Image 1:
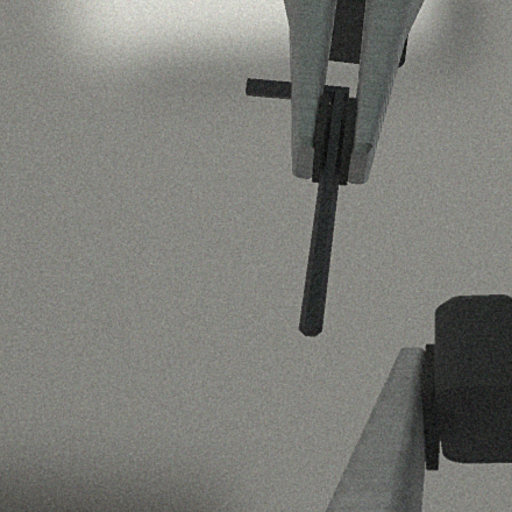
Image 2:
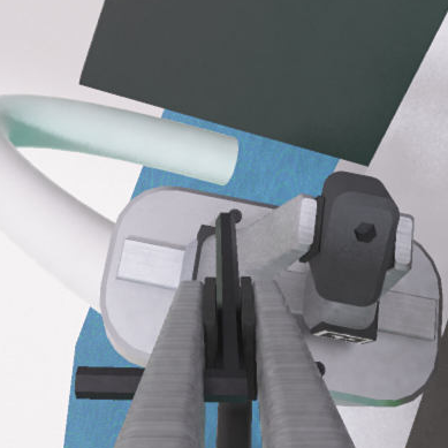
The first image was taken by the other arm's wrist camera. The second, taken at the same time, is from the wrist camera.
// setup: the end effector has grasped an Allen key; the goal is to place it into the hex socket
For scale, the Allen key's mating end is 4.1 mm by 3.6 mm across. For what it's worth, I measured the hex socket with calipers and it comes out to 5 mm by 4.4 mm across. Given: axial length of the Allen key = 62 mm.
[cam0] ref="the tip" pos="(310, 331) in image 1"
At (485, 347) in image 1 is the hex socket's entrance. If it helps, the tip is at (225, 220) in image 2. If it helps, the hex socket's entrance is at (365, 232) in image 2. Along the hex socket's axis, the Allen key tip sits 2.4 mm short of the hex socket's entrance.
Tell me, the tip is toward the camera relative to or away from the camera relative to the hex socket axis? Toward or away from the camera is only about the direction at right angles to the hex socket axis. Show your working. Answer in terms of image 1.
Image 1: tip at (310, 331), hex socket at (485, 347)
Image 2: tip at (225, 220), hex socket at (365, 232)
Let g be the gap along the axis, d the offset away from image 1's camera, and s the offset to the right in image 1
s ≈ -29.8 mm
In image 1 it looks 3.3 mm out along the axis: 0.87 g - 0.49 d - 0.06 s = 3.3
In image 2 it looks -13.7 mm out along the axis: 0.41 g - 0.79 d + 0.46 s = -13.7
Solving: g = 2.4 mm, d = 1.3 mm
Final answer: away
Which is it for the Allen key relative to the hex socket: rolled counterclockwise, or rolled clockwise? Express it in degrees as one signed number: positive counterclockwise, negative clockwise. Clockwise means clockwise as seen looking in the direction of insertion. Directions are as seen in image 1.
11
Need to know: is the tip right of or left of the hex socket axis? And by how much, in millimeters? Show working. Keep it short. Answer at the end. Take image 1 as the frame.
Tip at (310, 331), hex socket at (485, 347)
Gap along the axis ≈ 2.4 mm
Pushed straight in, it lands at (308, 344)
Its miss has a component of 176.6 px left
Scale that way ≈ 5.92 px/mm
Offset = 176.6 / 5.92 = 29.8 mm
Final answer: 29.8 mm left
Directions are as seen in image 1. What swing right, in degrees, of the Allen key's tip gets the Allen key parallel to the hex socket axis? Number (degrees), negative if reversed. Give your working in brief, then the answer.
Tip at (310, 331)
50 mm back along its center line: (336, 126)
If it were straight, that would be at (336, 126)
The difference has a component of 0.0 px left
At about 4.59 px/mm, that's 0.0 / 4.59 = 0.0 mm
Its tail end leans asin(0.0 / 50) = 0° that way
Final answer: 0
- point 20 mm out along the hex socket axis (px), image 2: (385, 274)
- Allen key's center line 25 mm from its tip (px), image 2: (227, 272)
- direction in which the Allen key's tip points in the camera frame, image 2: [0.05, -0.16, 0.99]
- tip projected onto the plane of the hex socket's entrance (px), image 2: (225, 215)
